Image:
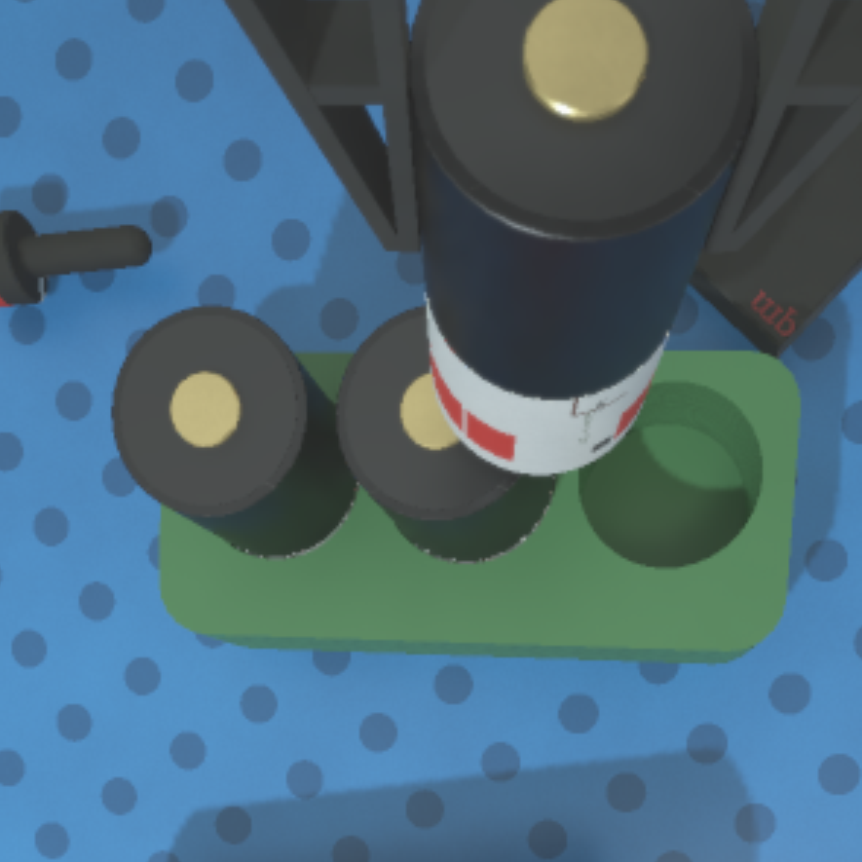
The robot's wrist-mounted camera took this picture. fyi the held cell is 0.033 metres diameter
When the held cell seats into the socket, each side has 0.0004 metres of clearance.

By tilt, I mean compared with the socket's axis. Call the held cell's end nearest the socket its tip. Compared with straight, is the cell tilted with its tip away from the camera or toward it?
It's tilted with its tip toward the camera.

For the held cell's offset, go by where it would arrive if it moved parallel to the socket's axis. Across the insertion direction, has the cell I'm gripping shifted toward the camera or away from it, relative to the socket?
It has shifted away from the camera.

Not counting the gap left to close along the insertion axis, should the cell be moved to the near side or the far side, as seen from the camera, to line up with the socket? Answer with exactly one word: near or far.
near

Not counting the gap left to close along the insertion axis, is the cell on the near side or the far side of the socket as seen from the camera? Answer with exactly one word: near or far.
far

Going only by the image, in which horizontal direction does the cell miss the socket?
Leftward

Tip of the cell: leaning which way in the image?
Left

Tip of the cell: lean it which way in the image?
Right

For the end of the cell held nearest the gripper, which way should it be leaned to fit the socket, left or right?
left
